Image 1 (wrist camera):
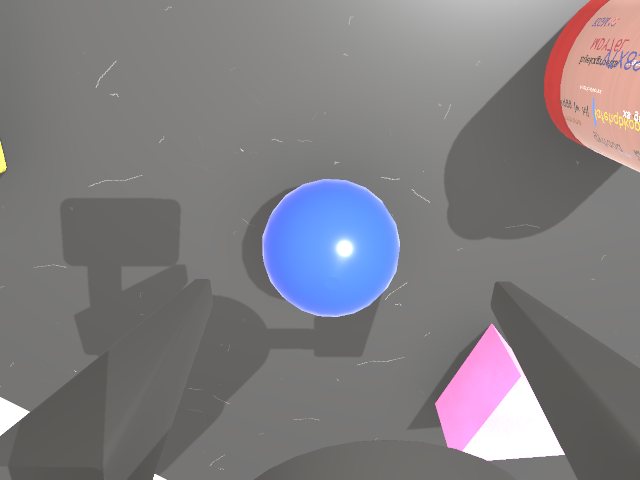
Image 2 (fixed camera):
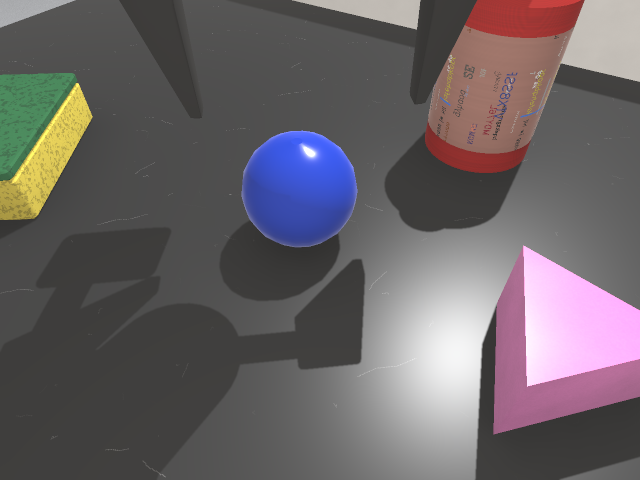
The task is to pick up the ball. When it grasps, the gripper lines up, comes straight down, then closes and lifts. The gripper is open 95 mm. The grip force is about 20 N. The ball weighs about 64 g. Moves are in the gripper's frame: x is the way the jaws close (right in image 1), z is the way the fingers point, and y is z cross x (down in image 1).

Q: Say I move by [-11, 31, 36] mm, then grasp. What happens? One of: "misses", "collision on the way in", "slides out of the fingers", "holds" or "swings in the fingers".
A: slides out of the fingers

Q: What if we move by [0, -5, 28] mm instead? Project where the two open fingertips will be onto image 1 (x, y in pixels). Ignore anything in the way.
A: [226, 240] and [470, 242]

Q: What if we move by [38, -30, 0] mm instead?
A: [324, 209] and [632, 211]

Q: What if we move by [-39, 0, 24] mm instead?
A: [125, 257] and [369, 259]

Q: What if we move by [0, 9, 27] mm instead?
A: [229, 274] and [465, 276]
